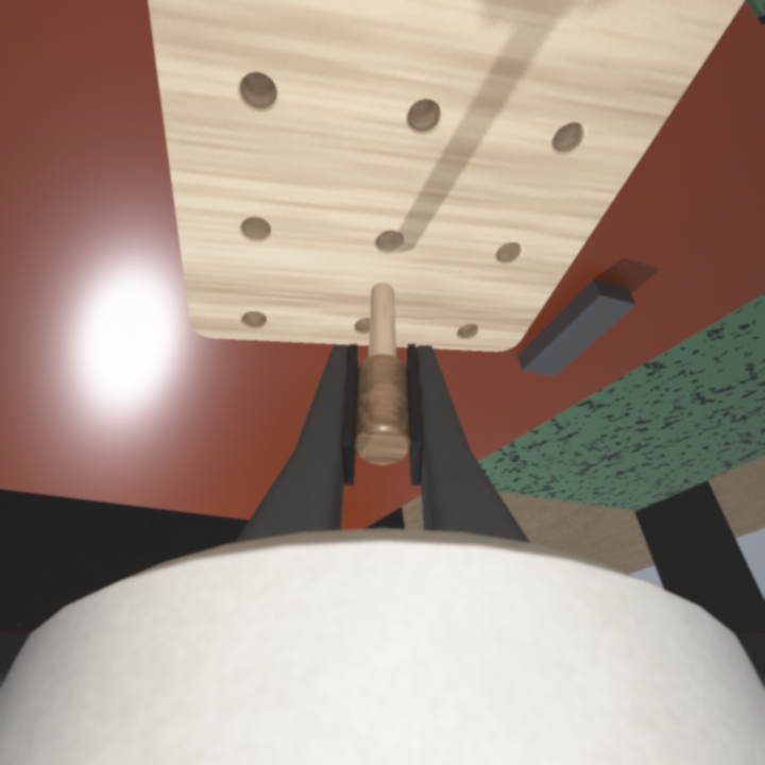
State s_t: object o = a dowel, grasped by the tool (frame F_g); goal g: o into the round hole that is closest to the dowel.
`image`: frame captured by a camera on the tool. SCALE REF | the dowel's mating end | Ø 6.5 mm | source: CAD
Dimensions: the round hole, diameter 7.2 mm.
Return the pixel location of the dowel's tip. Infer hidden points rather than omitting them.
(382, 292)
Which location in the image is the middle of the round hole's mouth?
(389, 242)
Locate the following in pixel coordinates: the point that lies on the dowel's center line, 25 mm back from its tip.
(382, 348)
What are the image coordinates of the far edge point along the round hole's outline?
(391, 252)
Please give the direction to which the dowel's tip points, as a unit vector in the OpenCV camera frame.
[0.00, -0.65, 0.76]
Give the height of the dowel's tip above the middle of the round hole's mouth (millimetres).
7.2
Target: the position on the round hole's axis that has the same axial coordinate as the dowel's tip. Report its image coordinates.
(392, 261)
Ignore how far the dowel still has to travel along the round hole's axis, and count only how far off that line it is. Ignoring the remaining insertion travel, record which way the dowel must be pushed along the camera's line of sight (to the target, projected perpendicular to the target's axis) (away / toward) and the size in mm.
Toward, 10.9 mm
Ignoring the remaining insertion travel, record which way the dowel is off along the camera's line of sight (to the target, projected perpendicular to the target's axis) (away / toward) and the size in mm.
Away, 10.9 mm
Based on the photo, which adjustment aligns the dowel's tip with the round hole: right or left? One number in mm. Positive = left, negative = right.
-4.0
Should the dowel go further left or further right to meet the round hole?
right
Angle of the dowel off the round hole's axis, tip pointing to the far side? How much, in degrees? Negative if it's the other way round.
16
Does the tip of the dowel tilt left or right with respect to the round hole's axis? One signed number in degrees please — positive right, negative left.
4
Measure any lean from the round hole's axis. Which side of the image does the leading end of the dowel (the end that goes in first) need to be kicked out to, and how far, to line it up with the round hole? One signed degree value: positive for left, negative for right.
4°
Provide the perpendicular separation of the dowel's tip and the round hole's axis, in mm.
11.5
